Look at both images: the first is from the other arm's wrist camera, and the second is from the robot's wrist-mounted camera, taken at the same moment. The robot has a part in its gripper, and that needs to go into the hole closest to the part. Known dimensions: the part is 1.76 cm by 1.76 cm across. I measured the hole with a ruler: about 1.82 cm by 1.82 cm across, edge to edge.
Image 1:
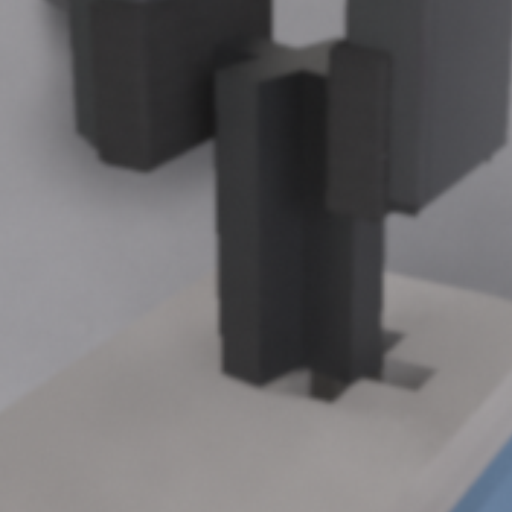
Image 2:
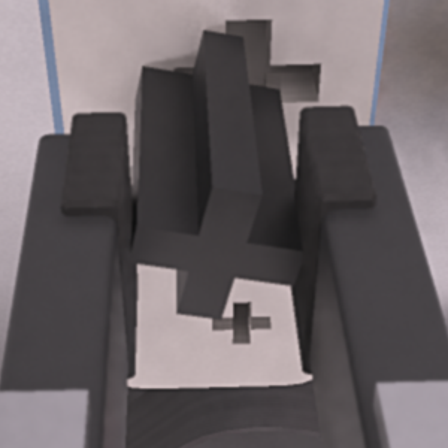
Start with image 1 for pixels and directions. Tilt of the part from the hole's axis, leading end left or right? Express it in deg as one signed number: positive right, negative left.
0

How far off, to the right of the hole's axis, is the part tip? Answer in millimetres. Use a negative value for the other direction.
-4.9

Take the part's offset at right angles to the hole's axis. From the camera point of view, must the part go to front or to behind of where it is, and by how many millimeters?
To front, 1.4 mm

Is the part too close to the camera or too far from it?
Too far

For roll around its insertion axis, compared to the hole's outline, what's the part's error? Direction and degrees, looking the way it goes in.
Clockwise 13°

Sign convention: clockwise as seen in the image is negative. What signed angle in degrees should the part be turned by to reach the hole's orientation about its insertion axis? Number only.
13

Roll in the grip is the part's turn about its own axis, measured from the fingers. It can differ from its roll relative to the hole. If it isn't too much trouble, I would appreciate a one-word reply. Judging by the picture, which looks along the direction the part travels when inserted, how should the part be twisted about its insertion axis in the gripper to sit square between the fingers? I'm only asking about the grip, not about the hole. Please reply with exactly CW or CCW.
CCW

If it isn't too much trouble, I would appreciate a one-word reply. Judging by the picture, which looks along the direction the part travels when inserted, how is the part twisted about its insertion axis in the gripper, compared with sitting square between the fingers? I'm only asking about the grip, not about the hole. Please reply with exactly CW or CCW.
CW
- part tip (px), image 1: (299, 351)
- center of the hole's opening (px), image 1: (347, 361)
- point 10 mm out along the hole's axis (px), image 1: (349, 272)
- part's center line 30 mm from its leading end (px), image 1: (300, 67)
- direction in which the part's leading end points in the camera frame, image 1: [-0.10, 0.88, 0.46]
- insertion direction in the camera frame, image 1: [-0.10, 0.88, 0.46]
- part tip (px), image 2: (207, 94)
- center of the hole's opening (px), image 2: (247, 85)
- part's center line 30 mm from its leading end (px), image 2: (216, 251)
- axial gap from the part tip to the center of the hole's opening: 0.3 mm
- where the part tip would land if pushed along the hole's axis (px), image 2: (207, 92)
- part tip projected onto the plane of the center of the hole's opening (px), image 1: (299, 354)
